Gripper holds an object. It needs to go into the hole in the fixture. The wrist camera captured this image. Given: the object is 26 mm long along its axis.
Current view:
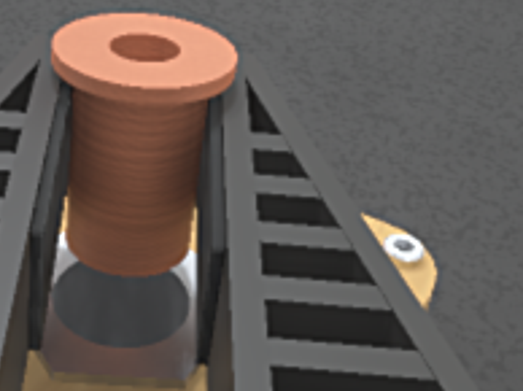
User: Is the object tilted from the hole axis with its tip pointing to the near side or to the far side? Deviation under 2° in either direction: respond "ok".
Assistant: Near side
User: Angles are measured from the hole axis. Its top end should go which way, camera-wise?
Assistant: Toward the camera.
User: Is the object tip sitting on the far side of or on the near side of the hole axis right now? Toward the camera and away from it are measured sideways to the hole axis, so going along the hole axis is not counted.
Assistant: Far side
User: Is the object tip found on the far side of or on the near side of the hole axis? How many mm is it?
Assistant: 6.0 mm to the far side
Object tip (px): (127, 239)
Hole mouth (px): (121, 297)
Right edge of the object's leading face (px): (190, 244)
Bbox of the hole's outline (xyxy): [51, 252, 189, 348]
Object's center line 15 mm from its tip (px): (137, 133)
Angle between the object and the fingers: 98°
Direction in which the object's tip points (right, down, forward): [-0.07, 0.91, 0.41]
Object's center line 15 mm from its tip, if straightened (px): (136, 139)
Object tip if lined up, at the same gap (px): (123, 270)
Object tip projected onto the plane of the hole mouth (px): (125, 265)
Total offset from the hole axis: 6.0 mm
